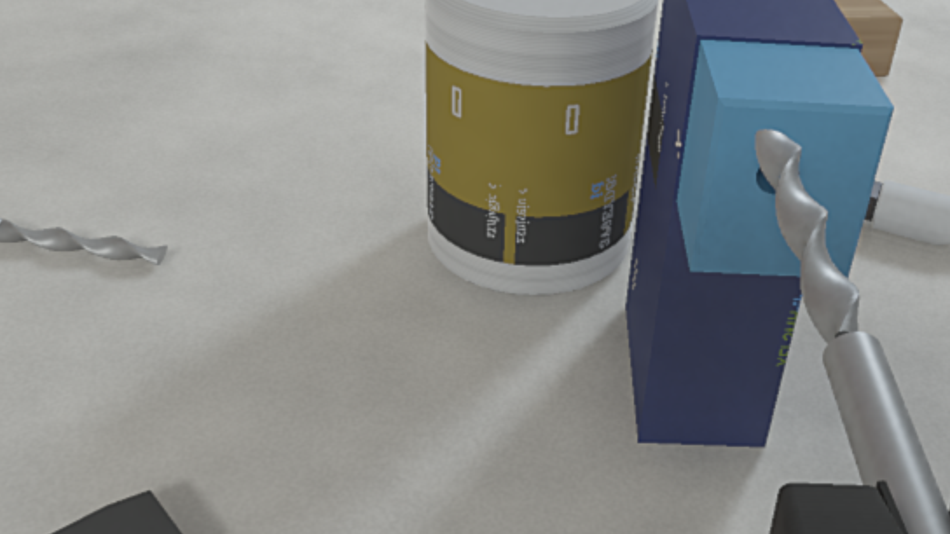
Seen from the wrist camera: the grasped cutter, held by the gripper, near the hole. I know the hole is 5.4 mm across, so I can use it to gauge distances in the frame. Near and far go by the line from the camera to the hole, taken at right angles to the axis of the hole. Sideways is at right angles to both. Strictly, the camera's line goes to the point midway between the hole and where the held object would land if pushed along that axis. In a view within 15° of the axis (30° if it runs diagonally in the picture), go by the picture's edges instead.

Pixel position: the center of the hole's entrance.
(777, 175)
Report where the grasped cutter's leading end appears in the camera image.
(774, 140)
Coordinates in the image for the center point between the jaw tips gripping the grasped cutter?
(912, 510)
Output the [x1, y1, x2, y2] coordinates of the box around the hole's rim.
[755, 157, 799, 194]
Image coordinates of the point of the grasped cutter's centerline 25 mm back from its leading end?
(822, 272)
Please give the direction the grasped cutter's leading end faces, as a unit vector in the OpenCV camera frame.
[-0.01, -0.56, 0.83]
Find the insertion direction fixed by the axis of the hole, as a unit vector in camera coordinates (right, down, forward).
[-0.01, -0.54, 0.84]
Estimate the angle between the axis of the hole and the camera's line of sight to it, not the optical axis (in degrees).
33.2
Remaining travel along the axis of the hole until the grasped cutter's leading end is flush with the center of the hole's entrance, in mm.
4.7 mm
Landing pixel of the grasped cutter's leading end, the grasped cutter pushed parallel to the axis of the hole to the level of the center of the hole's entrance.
(767, 121)
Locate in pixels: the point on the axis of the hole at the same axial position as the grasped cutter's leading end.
(784, 196)
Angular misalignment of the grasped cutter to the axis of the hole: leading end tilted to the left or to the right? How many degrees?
0.5 deg right
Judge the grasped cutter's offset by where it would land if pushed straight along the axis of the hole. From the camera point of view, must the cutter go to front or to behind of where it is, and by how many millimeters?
To behind, 7.9 mm
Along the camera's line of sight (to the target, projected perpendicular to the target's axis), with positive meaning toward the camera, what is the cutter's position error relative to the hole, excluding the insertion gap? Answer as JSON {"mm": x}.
{"mm": 7.9}
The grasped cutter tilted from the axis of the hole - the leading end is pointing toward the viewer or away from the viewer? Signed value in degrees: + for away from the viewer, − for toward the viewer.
-1.2
